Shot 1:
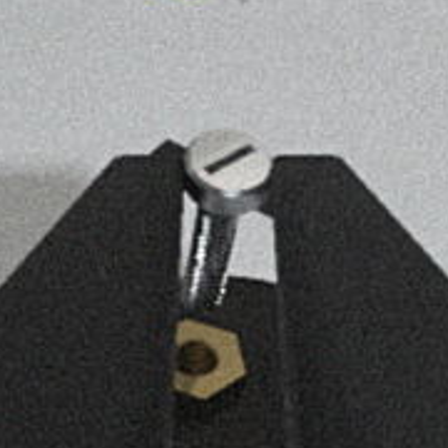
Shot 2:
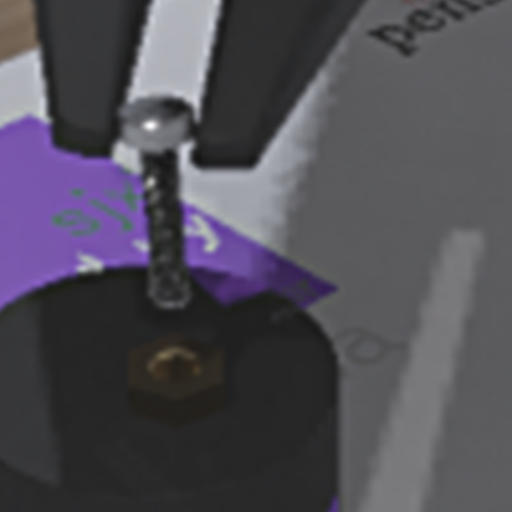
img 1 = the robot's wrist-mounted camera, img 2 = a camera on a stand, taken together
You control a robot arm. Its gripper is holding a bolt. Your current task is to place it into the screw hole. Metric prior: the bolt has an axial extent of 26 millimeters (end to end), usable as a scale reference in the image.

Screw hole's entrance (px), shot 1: (195, 357)
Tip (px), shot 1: (200, 297)
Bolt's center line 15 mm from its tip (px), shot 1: (216, 221)
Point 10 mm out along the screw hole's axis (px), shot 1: (198, 302)
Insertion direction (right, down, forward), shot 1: [-0.06, 0.77, 0.63]
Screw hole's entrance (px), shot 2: (175, 366)
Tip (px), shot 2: (171, 298)
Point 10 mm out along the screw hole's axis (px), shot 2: (173, 301)
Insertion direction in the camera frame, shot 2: [0.05, 0.81, 0.58]
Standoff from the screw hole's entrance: 10.6 mm
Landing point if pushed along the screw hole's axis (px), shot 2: (174, 366)
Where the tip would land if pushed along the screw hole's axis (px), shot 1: (196, 356)

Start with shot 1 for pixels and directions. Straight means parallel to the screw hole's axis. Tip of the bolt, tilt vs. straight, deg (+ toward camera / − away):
-11°

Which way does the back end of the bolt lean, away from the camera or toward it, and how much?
Toward the camera, 11 degrees.

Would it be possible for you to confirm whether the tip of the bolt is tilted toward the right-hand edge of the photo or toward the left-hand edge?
It is tilted toward the left-hand edge.

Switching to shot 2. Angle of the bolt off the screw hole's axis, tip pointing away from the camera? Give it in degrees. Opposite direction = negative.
-11

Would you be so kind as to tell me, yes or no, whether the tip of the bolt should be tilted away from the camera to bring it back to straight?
Yes
